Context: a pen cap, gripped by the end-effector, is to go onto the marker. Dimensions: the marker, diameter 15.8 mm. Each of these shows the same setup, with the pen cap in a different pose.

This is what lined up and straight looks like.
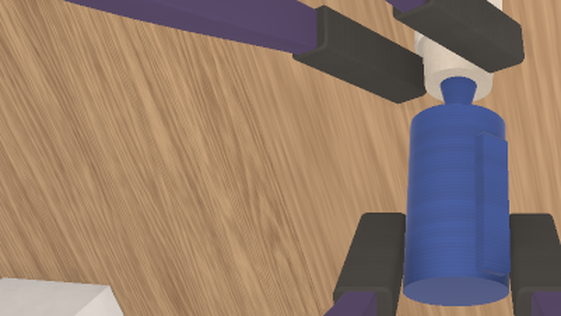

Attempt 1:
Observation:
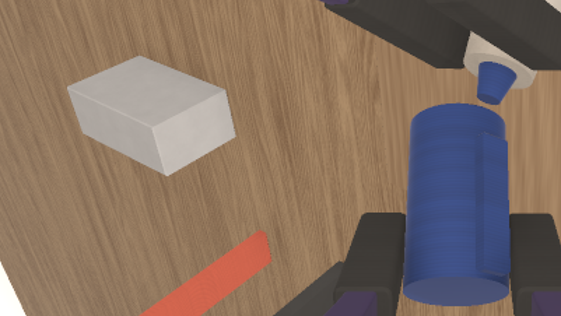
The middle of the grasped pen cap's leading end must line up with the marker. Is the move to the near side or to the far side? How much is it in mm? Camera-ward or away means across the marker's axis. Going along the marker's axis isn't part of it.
11.4 mm to the near side

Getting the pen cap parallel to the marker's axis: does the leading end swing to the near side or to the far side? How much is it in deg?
11° to the near side

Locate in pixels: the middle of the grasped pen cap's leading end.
(458,126)

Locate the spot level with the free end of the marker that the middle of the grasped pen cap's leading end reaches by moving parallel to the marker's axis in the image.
(463,111)
